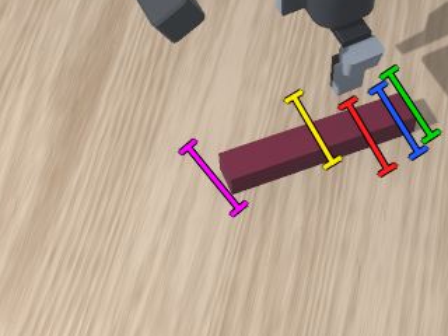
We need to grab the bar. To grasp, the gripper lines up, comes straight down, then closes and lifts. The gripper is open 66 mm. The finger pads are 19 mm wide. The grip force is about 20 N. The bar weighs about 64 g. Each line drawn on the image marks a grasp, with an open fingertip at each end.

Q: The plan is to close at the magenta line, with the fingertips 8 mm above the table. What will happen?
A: It slips out as the fingers close.
